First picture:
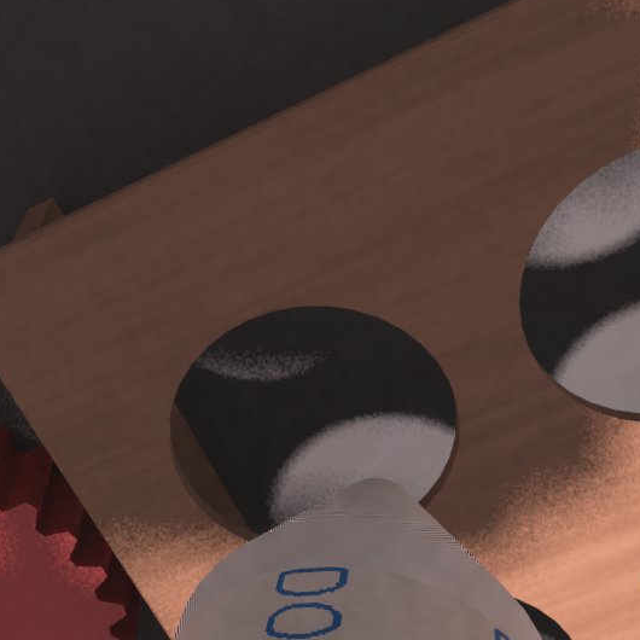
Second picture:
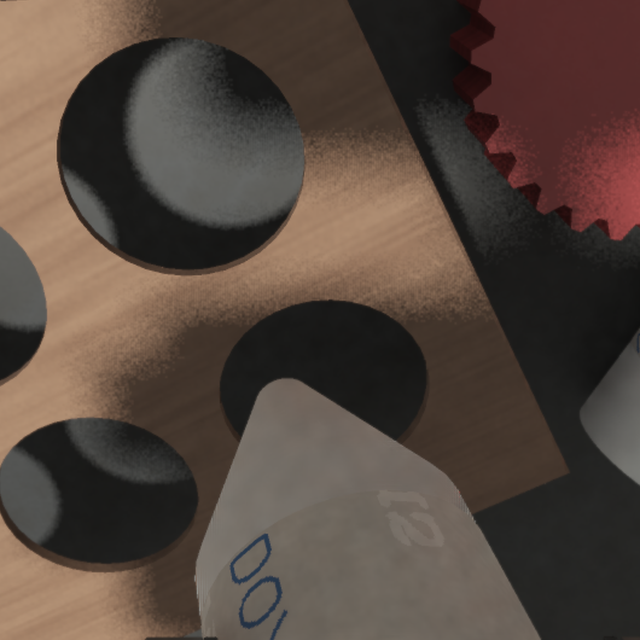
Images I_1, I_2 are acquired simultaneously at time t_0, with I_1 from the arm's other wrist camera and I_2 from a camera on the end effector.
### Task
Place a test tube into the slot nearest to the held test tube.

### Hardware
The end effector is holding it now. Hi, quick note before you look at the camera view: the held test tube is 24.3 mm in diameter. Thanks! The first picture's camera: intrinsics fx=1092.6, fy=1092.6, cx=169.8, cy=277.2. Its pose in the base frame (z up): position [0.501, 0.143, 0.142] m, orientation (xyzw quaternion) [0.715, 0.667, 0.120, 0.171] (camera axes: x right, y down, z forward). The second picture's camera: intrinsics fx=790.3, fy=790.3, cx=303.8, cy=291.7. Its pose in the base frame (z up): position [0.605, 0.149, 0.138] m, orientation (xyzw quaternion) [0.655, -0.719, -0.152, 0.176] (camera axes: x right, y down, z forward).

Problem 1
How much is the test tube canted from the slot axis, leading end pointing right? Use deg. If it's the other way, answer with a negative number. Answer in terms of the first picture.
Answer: 9

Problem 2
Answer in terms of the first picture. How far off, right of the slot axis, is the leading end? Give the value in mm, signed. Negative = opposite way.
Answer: 4

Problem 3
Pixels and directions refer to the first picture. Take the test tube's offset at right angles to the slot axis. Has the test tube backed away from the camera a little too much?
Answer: Yes

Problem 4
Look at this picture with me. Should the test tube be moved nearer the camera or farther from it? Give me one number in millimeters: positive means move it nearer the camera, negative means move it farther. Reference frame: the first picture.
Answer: +4 mm

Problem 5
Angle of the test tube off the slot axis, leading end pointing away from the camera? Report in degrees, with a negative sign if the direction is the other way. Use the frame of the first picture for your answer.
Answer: 6

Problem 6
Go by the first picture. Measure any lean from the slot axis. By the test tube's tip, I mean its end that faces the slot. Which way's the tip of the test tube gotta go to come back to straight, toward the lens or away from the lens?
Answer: Toward
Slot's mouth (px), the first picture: (312, 436)
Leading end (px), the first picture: (377, 510)
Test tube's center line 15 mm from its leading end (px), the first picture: (364, 621)
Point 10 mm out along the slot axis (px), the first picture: (320, 504)
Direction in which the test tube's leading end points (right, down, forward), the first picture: [0.23, -0.32, 0.92]
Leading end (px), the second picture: (283, 400)
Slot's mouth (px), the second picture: (324, 393)
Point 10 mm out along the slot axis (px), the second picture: (332, 445)
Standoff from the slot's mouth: 6 mm
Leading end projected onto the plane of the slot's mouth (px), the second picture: (281, 371)
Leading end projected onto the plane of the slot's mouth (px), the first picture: (369, 469)
